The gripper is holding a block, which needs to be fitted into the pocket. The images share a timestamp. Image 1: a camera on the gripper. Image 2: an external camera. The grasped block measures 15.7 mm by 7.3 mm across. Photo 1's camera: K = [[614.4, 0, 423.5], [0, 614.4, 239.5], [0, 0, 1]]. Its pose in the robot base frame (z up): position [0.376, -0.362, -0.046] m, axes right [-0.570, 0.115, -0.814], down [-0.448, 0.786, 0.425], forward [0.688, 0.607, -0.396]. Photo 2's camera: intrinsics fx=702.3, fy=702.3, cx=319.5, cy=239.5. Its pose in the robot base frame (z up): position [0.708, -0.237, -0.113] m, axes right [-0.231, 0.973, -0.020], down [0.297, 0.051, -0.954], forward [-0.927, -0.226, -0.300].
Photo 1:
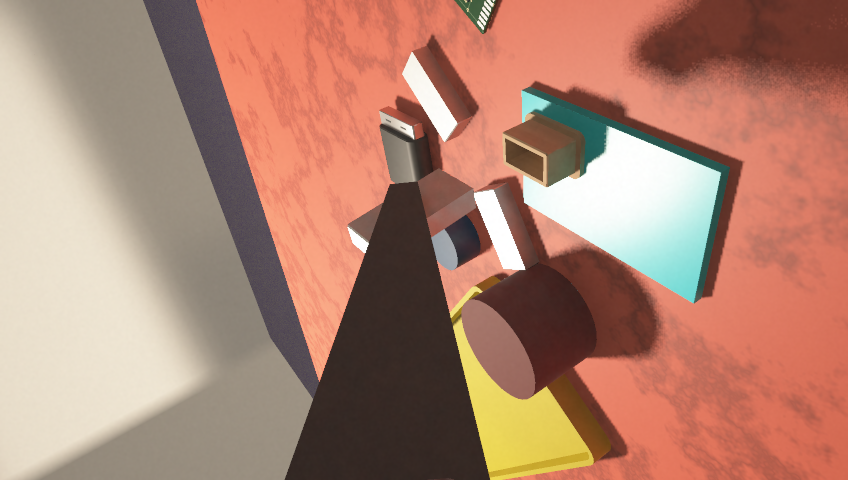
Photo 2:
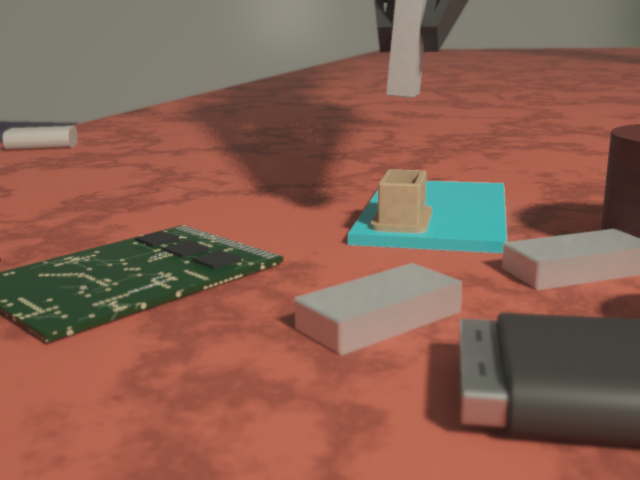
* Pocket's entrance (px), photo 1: [523, 159]
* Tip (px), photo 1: [458, 187]
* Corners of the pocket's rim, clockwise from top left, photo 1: [505, 138], [543, 157], [543, 182], [506, 162]
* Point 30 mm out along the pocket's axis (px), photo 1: [447, 198]
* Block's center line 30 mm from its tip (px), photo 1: [377, 238]
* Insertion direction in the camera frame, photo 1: [0.81, -0.43, 0.40]
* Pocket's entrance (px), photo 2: [403, 176]
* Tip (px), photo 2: [403, 95]
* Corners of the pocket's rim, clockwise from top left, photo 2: [392, 170], [420, 171], [414, 183], [384, 182]
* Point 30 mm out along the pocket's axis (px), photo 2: [404, 74]
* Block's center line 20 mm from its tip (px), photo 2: [410, 22]
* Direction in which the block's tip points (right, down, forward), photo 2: [-0.07, 0.96, 0.27]
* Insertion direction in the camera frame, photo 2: [0.02, 0.95, 0.30]
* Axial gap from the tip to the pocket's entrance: 0.0241 m
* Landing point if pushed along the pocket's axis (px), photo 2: [402, 178]
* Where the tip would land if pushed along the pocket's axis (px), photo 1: [518, 157]
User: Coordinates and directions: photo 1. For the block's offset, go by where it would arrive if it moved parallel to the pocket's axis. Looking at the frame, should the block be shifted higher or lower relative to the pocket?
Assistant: Lower
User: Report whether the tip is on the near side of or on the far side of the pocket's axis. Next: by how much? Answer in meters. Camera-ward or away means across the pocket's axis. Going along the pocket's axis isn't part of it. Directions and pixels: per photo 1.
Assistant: Far side, 0.0018 m
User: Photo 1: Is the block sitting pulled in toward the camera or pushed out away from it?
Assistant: Pushed out away from the camera, 1.8 mm.
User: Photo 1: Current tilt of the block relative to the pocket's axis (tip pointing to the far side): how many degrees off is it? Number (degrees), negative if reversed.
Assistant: -1
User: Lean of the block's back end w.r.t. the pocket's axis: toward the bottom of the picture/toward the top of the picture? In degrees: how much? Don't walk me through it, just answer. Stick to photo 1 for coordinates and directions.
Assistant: Down, 6°
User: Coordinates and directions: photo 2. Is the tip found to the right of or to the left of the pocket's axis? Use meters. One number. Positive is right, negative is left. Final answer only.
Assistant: -0.0003
